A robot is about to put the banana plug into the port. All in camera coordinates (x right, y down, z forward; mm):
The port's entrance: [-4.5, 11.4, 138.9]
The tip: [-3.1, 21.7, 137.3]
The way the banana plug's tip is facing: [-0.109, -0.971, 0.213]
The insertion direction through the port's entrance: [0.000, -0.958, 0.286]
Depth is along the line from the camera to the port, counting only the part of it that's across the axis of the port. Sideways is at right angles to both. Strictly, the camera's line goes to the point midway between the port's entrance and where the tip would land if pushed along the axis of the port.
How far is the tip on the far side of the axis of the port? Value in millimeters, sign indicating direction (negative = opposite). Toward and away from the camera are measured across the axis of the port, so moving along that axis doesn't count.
1.3
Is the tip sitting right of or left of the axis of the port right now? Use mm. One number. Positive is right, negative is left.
1.5
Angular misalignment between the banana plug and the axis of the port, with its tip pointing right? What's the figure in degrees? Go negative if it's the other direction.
-6
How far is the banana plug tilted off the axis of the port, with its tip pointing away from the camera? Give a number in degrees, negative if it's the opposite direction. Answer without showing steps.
-4
